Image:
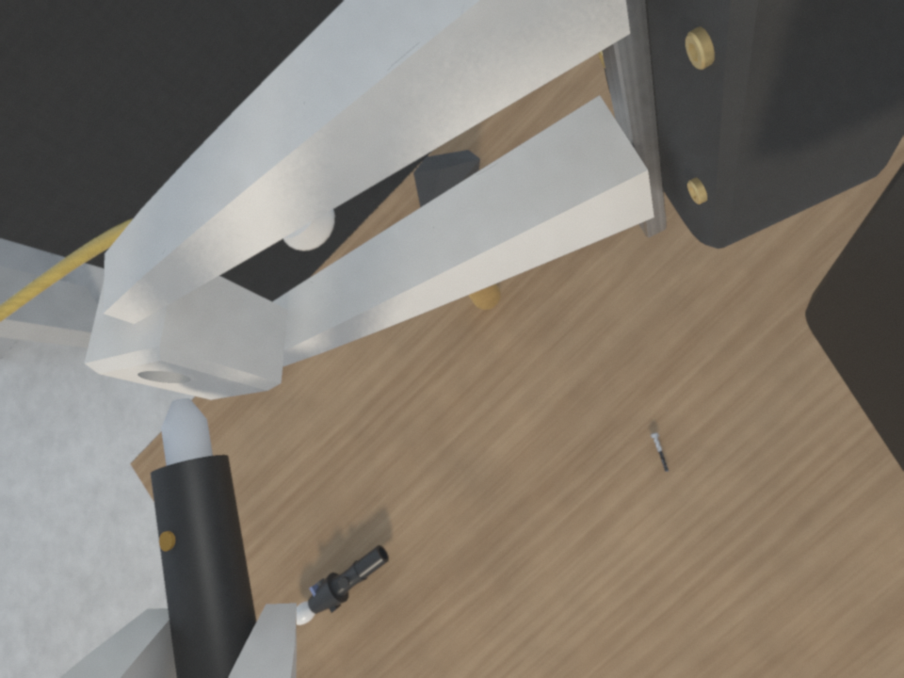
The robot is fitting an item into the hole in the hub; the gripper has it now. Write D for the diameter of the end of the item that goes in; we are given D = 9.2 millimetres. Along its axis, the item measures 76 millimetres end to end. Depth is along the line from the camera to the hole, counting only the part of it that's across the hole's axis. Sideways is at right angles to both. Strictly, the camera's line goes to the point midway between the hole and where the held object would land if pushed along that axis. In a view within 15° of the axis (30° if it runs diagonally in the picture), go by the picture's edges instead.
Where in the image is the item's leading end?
(181, 400)
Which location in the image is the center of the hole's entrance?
(164, 377)
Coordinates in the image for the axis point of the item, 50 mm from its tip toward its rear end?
(216, 636)
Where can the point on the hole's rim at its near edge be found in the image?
(165, 371)
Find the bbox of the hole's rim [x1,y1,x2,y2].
[137, 370, 190, 383]
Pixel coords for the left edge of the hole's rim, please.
(137, 374)
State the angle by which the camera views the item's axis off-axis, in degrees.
75 degrees
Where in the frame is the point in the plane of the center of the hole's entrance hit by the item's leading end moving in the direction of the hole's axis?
(184, 381)
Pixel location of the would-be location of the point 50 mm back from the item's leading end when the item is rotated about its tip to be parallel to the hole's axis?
(140, 653)
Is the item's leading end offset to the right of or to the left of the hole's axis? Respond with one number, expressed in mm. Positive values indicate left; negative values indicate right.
-4.0
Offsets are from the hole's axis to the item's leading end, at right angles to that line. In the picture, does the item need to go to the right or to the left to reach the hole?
It needs to go to the left.
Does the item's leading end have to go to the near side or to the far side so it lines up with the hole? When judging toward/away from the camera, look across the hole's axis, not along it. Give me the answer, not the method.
Near side
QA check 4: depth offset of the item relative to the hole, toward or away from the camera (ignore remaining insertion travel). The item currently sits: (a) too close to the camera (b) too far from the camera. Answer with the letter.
b
